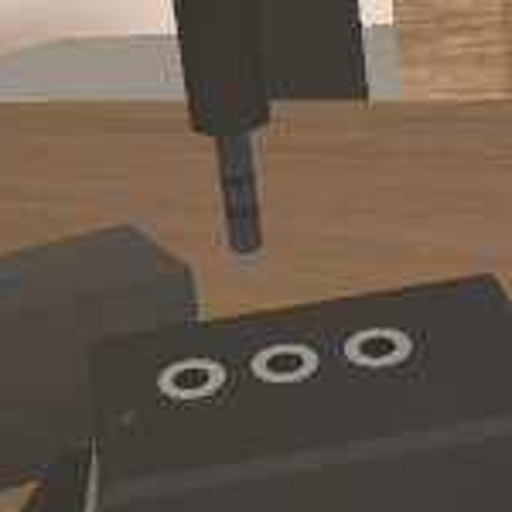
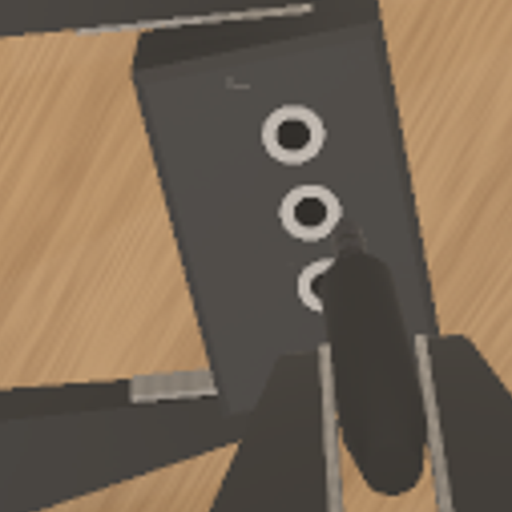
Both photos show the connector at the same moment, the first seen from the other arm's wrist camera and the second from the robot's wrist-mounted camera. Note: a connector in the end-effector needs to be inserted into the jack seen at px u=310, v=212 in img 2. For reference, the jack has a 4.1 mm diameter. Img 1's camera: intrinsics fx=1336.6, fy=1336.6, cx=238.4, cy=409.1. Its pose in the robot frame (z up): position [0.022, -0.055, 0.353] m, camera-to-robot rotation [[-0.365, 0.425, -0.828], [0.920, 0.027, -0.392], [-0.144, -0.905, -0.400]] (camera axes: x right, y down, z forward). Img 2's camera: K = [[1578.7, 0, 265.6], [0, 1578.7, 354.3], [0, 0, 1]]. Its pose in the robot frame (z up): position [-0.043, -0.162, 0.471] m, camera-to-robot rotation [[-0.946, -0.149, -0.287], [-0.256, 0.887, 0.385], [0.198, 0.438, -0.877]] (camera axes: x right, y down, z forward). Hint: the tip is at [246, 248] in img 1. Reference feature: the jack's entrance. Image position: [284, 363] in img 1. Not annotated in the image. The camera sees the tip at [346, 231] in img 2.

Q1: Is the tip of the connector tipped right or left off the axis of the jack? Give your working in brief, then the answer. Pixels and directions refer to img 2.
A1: Tip at [346, 231]
30 mm back along its center line: [372, 363]
If it were straight, that would be at [358, 365]
The difference has a component of 14.0 px right
At about 10.55 px/mm, that's 14.0 / 10.55 = 1.3 mm
Its rear end leans asin(1.3 / 30) = 2° that way, so its tip points left
So: left
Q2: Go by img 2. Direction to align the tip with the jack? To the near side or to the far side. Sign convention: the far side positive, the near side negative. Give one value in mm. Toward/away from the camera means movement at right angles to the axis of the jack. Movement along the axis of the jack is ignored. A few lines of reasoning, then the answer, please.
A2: Img 2: tip at [346, 231], jack at [310, 212]
Img 1: tip at [246, 248], jack at [284, 363]
Let g be the gap along the axis, d the offset away from img 2's camera, and s the offset to the right in img 2
s ≈ 3.9 mm
In img 2 it looks 2.3 mm out along the axis: 0.41 g + 0.91 d - 0.02 s = 2.3
In img 1 it looks 12.2 mm out along the axis: 0.83 g - 0.02 d + 0.56 s = 12.2
Solving: g = 12.0 mm, d = -2.8 mm
So: 2.8
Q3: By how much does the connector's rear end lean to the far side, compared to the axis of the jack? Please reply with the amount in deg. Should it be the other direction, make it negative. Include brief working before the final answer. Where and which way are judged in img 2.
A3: If it were straight, the connector would be seen about 25° from end-on
It's seen about 25° from end-on
Its rear end leans 25 - 25 = 0°
So: 0
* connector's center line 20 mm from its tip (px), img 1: [222, 61]
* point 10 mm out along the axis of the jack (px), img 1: [275, 282]
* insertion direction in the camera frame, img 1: [0.11, 0.80, 0.58]
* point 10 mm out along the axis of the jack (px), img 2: [312, 248]
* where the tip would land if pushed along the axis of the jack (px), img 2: [342, 188]
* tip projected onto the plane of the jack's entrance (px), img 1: [258, 345]
